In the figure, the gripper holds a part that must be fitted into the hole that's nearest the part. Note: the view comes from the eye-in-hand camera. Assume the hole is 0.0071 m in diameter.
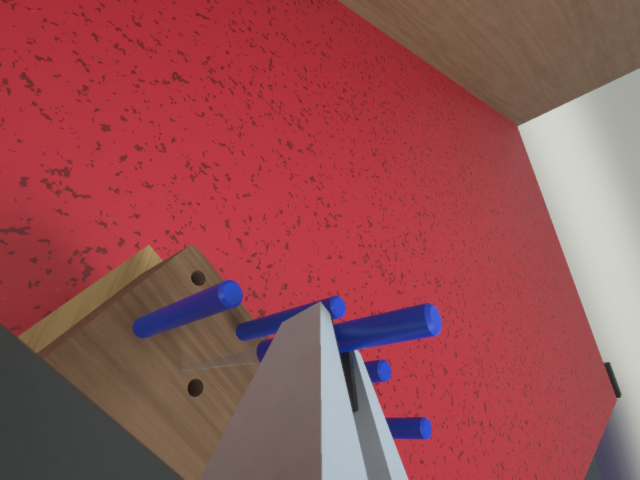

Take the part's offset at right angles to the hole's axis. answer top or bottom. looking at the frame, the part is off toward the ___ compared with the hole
top

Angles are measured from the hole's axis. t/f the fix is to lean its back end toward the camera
true

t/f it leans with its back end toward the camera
false

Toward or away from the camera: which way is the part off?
Toward the camera

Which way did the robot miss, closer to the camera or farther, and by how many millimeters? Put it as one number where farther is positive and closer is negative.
-5 mm

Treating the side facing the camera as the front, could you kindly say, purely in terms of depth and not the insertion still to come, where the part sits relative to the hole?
In front of it
